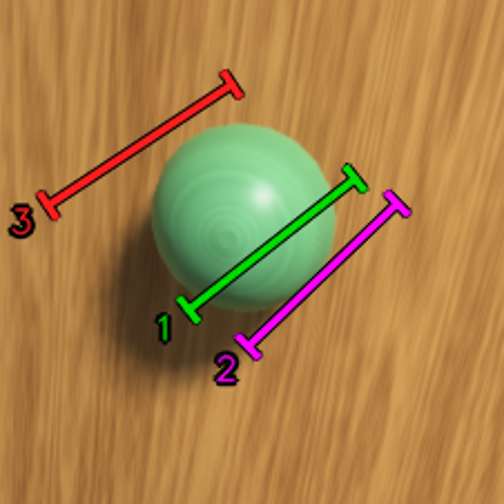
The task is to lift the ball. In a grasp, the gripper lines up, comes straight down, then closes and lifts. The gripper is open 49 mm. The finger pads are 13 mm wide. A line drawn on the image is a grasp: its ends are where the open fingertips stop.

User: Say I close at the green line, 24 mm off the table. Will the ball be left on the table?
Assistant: No.
